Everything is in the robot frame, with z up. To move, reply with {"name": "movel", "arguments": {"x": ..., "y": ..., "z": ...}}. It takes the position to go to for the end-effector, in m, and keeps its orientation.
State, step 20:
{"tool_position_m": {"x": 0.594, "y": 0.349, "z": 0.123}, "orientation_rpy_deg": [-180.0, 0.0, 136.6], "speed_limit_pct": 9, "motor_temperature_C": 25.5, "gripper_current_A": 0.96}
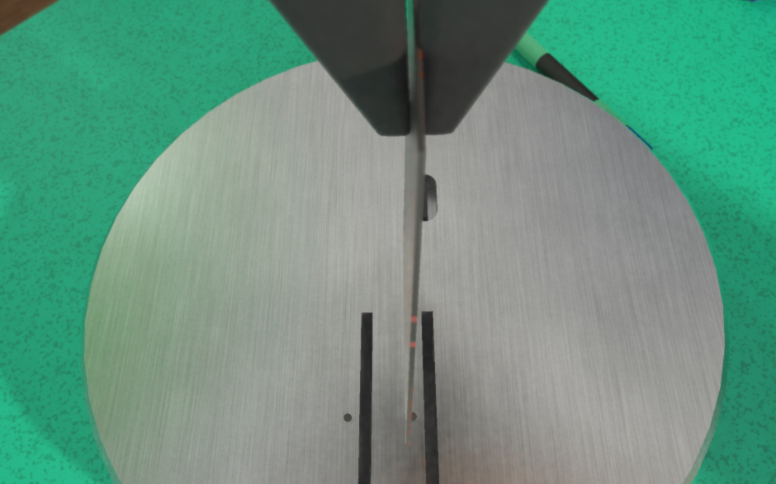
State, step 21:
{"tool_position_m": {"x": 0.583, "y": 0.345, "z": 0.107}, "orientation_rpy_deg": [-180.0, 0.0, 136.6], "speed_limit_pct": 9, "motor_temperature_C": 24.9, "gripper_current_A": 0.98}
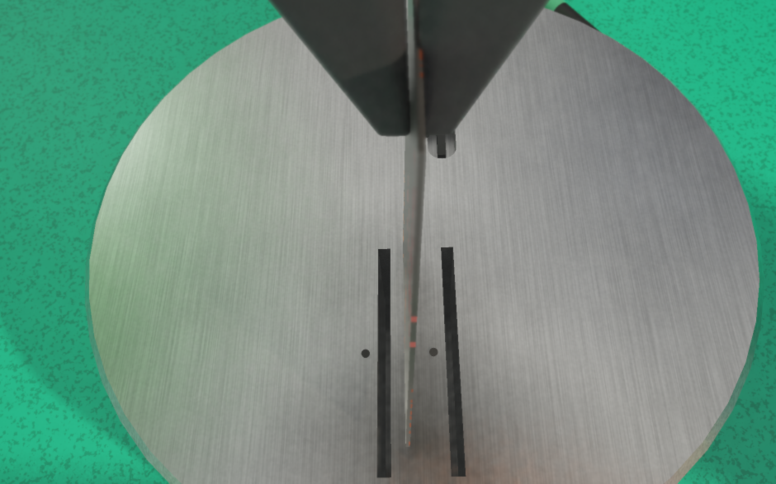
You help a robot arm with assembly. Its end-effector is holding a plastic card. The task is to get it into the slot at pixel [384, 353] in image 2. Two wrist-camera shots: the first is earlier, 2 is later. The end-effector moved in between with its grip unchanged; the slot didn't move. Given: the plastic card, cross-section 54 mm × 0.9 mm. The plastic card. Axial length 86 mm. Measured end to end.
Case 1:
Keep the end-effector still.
{"name": "movel", "arguments": {"x": 0.583, "y": 0.345, "z": 0.107}}
